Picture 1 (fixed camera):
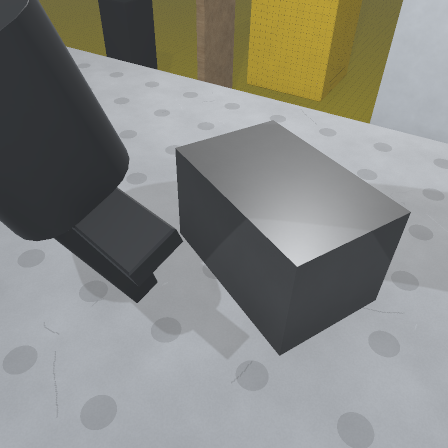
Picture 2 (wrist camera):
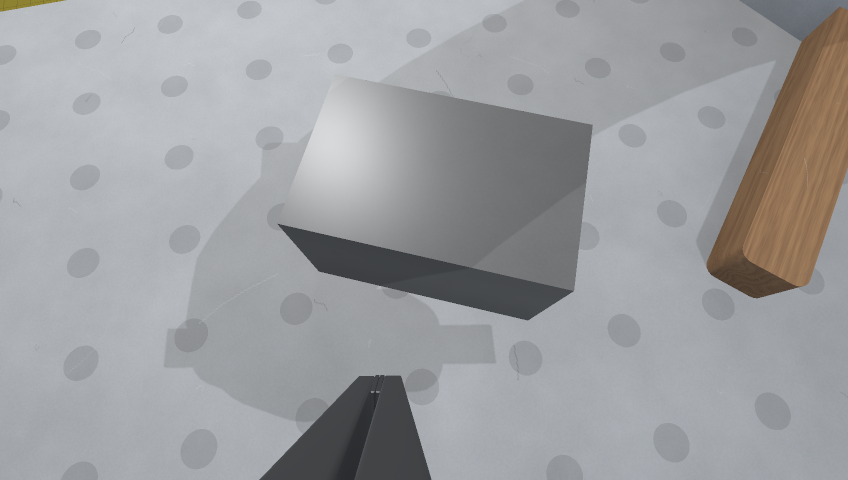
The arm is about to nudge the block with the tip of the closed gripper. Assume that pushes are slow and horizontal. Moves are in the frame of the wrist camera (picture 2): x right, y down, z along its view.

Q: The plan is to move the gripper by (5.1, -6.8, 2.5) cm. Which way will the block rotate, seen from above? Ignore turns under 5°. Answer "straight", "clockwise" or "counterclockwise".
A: counterclockwise

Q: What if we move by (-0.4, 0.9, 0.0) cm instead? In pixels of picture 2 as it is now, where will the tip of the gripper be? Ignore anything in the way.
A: (369, 416)

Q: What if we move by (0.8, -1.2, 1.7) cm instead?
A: (402, 350)
